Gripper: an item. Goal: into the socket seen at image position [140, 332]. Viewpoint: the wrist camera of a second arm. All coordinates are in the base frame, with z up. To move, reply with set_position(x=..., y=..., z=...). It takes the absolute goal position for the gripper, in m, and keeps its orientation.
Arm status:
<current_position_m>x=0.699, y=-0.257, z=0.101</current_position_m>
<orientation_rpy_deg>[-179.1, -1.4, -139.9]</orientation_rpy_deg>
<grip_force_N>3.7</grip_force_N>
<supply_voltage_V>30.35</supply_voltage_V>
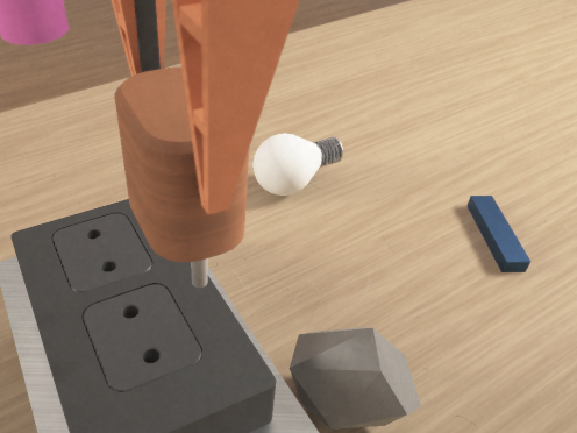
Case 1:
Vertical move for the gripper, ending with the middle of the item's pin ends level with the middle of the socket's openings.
set_position(x=0.699, y=-0.257, z=0.079)
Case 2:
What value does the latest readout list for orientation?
[-179.1, -1.4, -139.9]
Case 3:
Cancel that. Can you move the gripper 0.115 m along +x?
set_position(x=0.814, y=-0.257, z=0.101)
